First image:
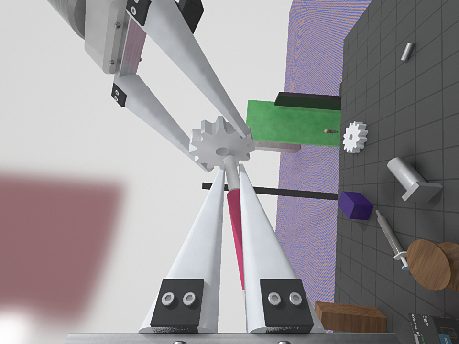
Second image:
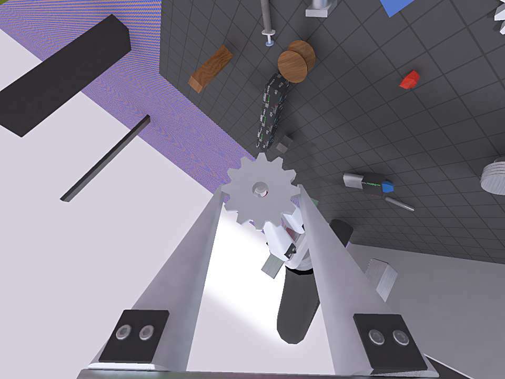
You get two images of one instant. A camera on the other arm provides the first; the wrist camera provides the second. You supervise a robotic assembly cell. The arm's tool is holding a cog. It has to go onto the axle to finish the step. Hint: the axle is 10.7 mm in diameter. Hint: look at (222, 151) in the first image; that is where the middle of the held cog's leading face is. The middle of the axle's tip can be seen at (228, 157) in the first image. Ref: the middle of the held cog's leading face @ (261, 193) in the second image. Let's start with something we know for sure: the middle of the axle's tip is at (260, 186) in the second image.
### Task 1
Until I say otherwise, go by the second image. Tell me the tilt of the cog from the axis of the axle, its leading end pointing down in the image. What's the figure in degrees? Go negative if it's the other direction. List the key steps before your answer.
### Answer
Leading end at (261, 193)
10 mm back along its center line: (260, 190)
If it were straight, that would be at (260, 192)
The difference has a component of 1.5 px up in the image
At about 1.32 px/mm, that's 1.5 / 1.32 = 1.1 mm
Its tail end leans asin(1.1 / 10) = 6° that way, so its leading end points down in the image
Answer: 6
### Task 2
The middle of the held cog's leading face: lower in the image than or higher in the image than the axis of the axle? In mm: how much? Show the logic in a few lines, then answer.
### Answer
Leading end at (261, 193), axle at (260, 186)
Gap along the axis ≈ 4.2 mm
Pushed straight on, it lands at (261, 194)
Its miss has a component of 8.0 px down in the image
Scale that way ≈ 1.22 px/mm
Offset = 8.0 / 1.22 = 6.6 mm
Answer: 6.6 mm lower
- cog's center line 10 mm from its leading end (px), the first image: (221, 143)
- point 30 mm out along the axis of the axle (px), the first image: (224, 131)
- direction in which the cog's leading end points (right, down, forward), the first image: [0.09, 0.84, -0.53]
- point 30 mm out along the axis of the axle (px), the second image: (259, 179)
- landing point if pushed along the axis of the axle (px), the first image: (223, 155)
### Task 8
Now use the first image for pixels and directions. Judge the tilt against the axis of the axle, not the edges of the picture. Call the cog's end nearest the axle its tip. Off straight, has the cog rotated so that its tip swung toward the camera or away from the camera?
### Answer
Toward the camera
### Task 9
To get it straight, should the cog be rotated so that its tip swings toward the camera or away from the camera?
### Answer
Away from the camera
